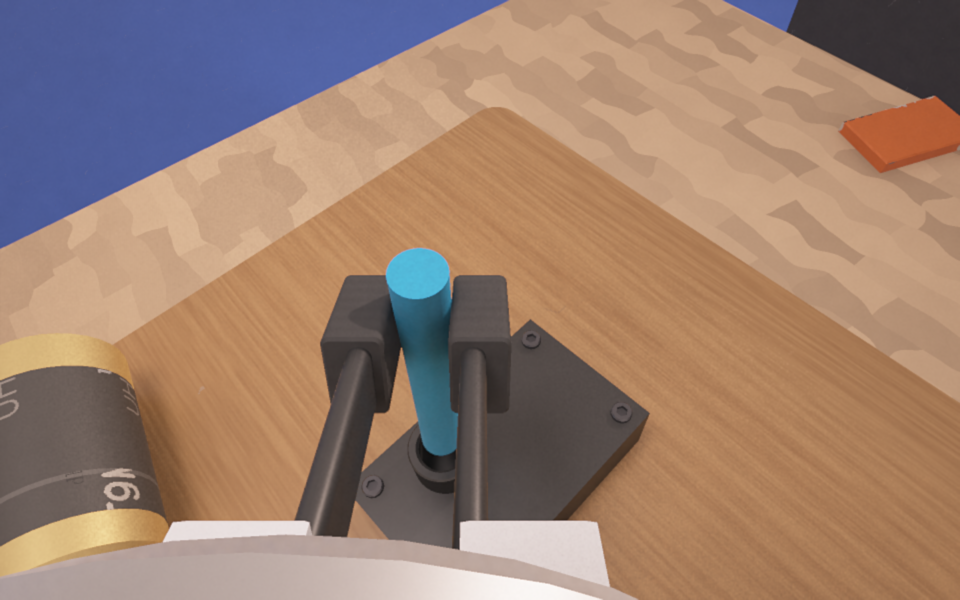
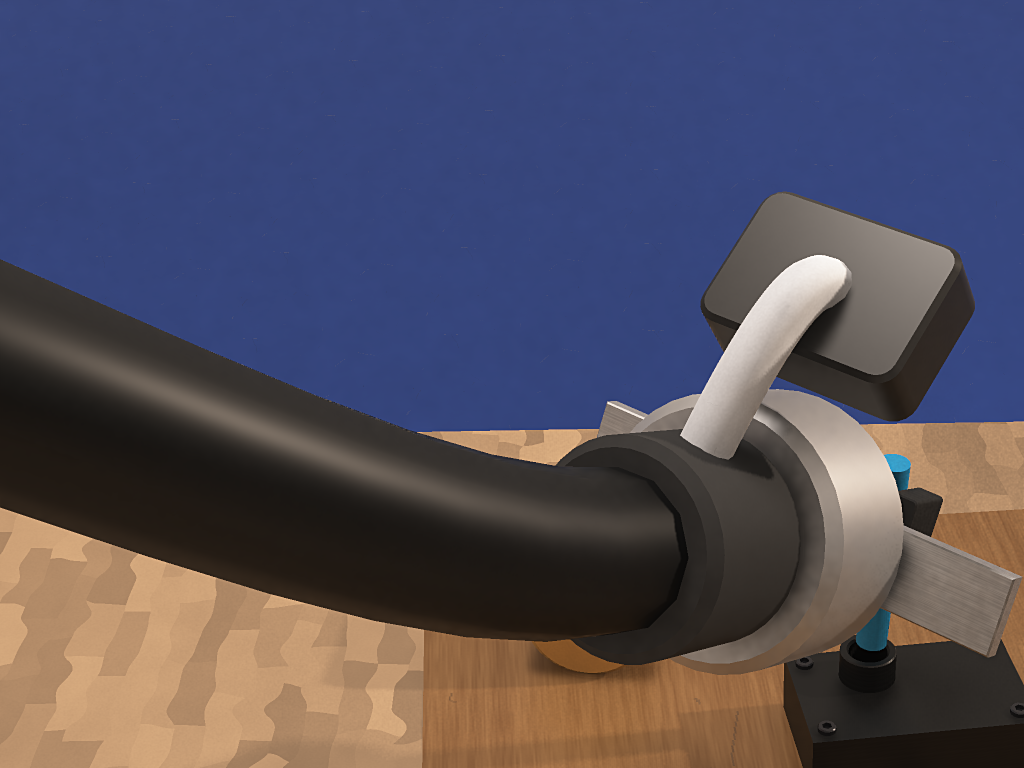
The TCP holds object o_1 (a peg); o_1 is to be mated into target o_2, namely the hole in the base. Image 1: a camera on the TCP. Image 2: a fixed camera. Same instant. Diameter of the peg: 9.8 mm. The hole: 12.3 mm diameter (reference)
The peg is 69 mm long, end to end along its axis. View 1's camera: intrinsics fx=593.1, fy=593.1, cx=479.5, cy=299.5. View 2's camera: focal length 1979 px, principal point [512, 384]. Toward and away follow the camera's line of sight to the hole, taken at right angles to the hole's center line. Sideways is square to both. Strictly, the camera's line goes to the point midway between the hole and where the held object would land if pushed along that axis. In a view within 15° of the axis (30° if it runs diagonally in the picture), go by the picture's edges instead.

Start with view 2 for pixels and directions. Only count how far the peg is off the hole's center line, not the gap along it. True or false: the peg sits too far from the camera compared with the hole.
True
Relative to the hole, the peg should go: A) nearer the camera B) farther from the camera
A
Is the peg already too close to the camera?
No
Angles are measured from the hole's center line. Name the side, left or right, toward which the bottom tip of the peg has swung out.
left
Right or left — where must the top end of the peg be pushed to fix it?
It must be pushed to the left.
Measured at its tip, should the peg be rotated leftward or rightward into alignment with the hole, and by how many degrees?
Rightward, 4°
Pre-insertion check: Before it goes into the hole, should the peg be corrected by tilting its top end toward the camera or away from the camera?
Its top end should be tilted 2° away from the camera.
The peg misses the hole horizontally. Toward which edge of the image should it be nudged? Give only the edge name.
left
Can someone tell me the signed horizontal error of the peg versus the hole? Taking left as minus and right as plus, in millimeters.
+0.9 mm
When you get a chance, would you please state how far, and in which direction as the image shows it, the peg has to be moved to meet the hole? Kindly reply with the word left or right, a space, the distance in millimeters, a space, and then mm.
left 0.9 mm
